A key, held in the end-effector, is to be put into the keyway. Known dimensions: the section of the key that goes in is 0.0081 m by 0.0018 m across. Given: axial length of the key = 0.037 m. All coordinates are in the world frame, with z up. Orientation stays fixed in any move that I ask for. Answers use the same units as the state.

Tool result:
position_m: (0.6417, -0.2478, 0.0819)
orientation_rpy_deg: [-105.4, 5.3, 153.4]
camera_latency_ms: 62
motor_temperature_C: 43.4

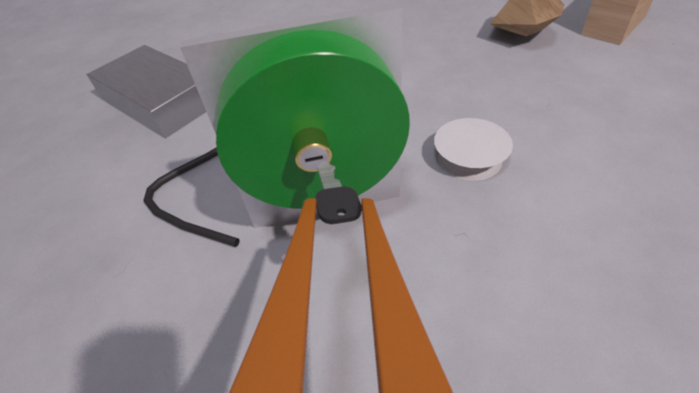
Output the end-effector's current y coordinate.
-0.2478 m
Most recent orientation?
[-105.4, 5.3, 153.4]
